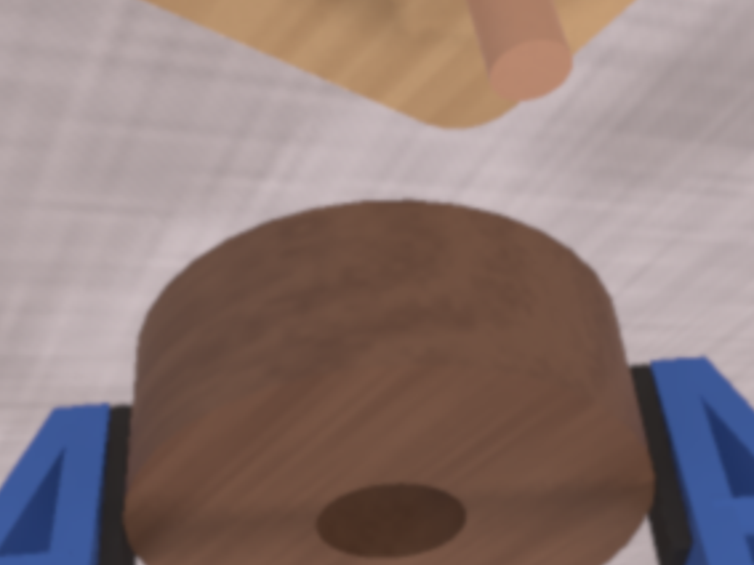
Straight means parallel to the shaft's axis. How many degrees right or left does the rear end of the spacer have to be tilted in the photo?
4.7° right.

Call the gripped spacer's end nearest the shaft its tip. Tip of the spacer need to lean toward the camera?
Yes

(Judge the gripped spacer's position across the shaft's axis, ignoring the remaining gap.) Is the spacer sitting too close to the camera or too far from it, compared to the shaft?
Too far

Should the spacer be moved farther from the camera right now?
No

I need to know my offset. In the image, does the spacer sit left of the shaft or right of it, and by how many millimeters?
Left of it, 17 mm

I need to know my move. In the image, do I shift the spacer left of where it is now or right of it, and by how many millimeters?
Right of it, 17 mm

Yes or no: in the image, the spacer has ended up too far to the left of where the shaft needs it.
Yes
